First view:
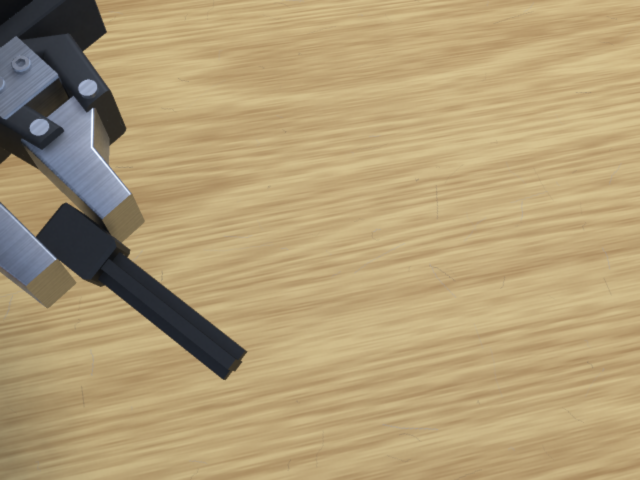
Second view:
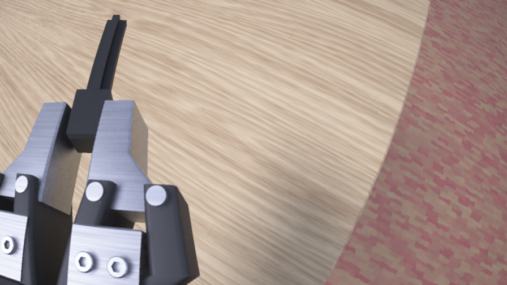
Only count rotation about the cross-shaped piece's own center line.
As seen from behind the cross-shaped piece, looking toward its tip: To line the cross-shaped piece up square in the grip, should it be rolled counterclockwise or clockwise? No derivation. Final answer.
counterclockwise
